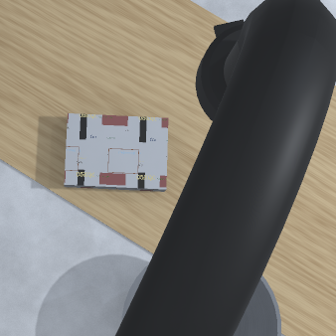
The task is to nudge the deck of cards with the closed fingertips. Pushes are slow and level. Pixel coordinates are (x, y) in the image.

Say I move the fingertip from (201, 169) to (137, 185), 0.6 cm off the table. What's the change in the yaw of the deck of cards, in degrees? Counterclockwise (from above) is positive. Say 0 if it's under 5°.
-19
